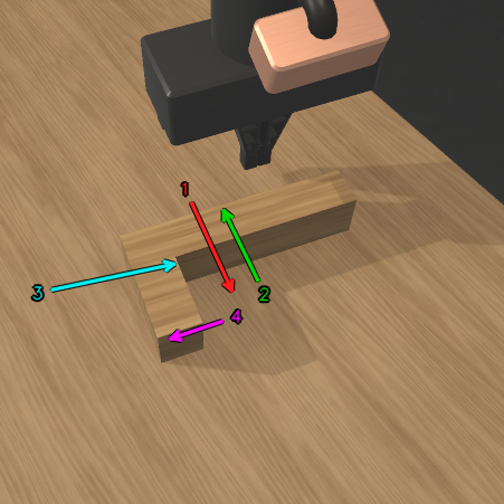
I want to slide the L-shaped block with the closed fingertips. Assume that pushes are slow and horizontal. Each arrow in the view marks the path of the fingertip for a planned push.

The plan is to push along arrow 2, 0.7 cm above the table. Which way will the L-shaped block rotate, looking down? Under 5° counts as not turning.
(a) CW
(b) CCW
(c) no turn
b

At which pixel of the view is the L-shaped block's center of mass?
(222, 250)

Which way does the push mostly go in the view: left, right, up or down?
up

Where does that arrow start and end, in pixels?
From (257, 280) to (223, 210)
